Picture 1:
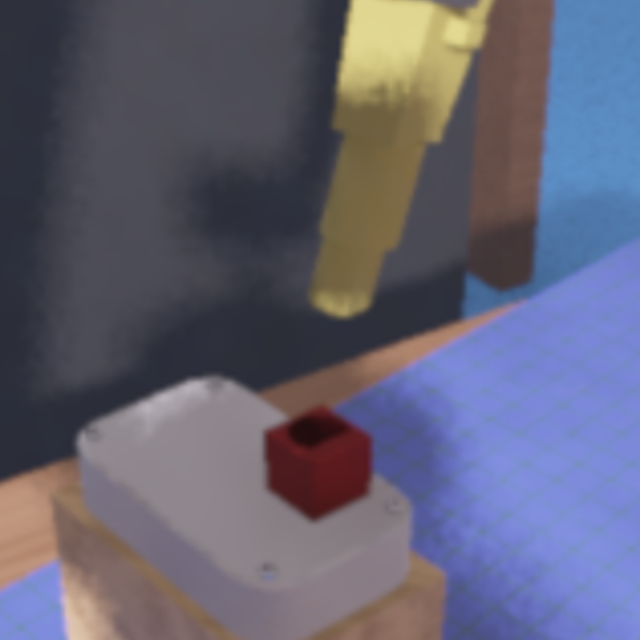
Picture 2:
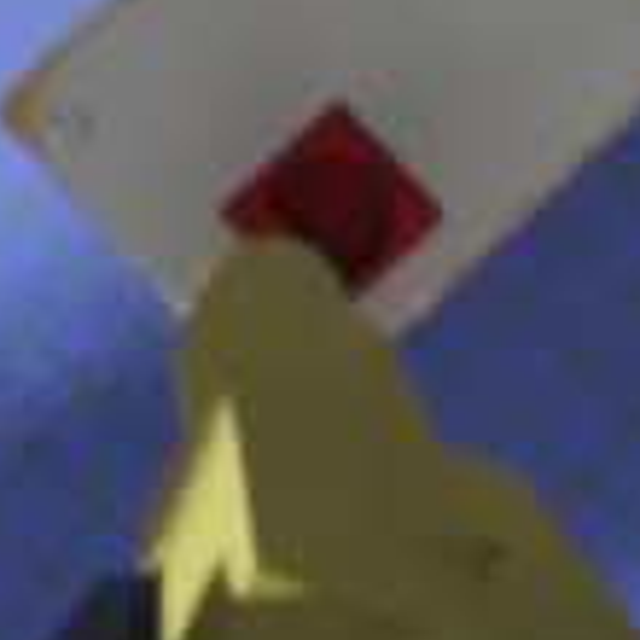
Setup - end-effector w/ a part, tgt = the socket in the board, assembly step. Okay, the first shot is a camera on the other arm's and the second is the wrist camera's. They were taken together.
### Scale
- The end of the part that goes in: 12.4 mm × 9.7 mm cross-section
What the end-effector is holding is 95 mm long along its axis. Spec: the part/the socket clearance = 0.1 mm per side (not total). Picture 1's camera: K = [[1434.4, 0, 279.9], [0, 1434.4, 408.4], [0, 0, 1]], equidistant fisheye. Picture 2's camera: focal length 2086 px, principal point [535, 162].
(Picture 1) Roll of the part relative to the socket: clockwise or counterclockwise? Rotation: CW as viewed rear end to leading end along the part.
Counterclockwise
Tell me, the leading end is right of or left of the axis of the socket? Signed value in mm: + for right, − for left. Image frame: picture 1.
+4
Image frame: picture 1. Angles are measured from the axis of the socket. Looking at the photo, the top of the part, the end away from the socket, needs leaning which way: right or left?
left
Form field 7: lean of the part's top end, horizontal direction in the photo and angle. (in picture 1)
Right, 13.8°
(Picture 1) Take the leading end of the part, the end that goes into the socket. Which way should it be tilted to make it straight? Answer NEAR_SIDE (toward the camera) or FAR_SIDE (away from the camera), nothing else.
FAR_SIDE
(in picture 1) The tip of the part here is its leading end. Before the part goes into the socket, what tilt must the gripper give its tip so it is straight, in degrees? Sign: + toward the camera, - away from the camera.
-11.0°
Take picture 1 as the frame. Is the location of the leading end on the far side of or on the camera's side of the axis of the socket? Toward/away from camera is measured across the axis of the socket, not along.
Camera's side
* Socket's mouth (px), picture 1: [318, 431]
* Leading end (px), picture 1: [340, 305]
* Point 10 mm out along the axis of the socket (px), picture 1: [318, 388]
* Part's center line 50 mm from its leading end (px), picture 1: [411, 44]
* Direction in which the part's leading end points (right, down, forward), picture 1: [-0.24, 0.90, 0.37]
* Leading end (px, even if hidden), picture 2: [265, 306]
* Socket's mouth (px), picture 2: [330, 217]
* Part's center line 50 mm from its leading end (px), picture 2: [378, 622]
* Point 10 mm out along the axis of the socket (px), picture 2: [326, 229]
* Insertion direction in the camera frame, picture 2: [-0.06, -0.08, 0.99]
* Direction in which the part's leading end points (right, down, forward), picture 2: [-0.25, -0.31, 0.92]
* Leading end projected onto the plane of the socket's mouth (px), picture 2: [286, 258]
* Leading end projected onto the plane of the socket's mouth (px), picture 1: [337, 444]
